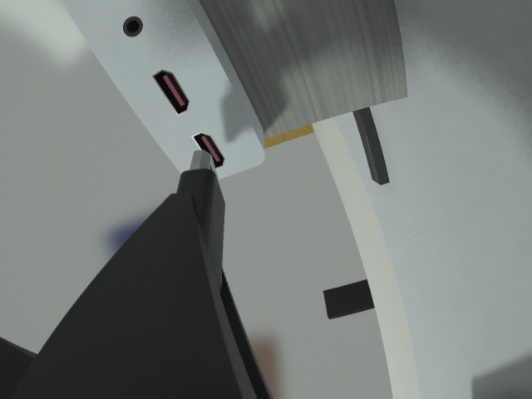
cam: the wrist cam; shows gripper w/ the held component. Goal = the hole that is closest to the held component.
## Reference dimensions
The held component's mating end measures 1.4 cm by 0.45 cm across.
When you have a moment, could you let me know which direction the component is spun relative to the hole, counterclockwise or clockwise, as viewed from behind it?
Clockwise
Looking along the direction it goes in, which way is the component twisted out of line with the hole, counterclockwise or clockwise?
It's twisted 17° clockwise out of line.
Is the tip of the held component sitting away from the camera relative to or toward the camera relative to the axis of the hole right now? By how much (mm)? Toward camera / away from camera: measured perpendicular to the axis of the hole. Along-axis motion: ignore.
toward, 1.8 mm
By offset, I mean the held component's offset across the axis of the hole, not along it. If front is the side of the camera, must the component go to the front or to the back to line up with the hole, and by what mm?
To the back, 1.8 mm.
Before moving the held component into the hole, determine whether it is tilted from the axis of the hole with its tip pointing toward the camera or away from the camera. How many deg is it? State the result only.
toward, 6 degrees
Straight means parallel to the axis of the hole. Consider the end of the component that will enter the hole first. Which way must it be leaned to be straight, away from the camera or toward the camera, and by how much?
Away from the camera, 6°
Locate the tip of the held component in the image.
(207, 166)
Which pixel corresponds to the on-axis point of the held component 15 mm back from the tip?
(201, 207)
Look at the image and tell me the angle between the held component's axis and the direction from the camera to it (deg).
44 degrees
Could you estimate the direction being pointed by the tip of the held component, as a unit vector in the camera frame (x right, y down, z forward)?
[-0.04, -0.80, 0.60]
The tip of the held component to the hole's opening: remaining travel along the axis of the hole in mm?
11.5 mm
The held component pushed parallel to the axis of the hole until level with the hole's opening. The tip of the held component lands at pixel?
(212, 146)
